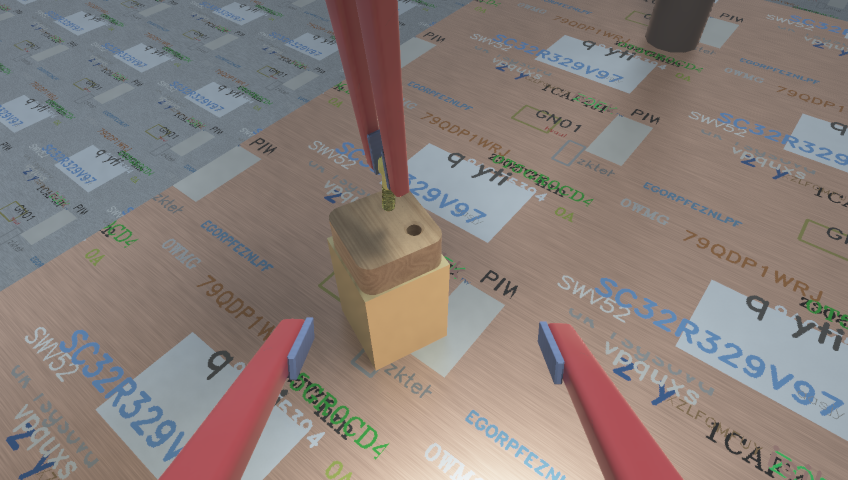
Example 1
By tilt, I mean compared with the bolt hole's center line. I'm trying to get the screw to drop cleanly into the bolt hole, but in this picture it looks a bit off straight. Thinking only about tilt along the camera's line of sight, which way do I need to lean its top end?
Away from the camera
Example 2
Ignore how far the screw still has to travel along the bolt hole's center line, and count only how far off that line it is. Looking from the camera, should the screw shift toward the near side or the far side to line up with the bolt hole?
Far side
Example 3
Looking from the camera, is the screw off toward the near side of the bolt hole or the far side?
Near side
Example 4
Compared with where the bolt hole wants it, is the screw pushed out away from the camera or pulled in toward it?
Pulled in
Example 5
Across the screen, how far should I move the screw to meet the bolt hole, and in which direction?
11.2 mm to the right
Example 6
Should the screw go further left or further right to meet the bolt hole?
right
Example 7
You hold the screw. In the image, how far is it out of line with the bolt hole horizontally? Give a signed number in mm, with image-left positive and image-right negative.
+11.2 mm
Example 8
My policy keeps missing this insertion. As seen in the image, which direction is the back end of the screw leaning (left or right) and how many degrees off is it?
Right, 4.0 degrees
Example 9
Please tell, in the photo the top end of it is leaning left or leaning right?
right
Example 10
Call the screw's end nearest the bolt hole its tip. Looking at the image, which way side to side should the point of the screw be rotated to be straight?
Right
